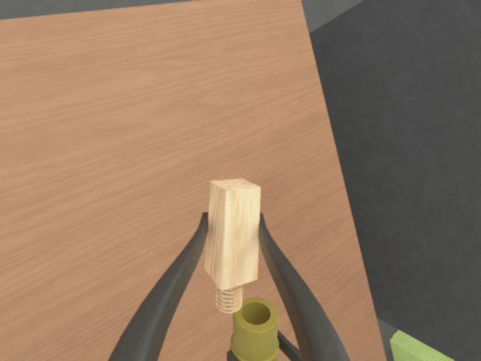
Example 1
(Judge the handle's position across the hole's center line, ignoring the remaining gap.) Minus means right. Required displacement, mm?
-16 mm

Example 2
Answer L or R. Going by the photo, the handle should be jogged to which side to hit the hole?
R

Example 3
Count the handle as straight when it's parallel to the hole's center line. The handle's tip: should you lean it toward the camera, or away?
away

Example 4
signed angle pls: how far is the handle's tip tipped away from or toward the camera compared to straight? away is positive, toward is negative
-3°

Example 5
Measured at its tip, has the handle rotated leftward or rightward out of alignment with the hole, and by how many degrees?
Leftward, 2°

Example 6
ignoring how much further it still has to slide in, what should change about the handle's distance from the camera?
make it farther
